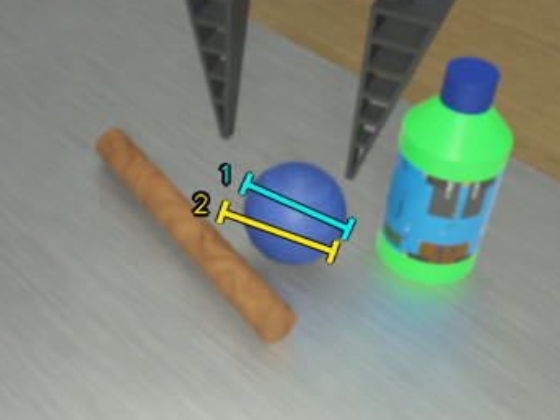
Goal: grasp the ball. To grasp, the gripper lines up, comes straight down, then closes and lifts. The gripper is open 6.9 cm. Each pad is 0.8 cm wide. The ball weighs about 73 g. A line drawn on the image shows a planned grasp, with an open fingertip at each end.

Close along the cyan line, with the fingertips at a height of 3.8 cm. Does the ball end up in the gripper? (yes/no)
yes
